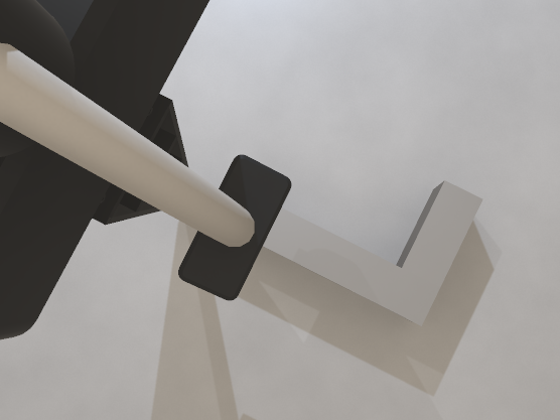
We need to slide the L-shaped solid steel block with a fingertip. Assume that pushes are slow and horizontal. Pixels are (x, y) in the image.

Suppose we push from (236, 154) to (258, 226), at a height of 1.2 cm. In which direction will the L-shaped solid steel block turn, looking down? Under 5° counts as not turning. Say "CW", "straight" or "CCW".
CCW
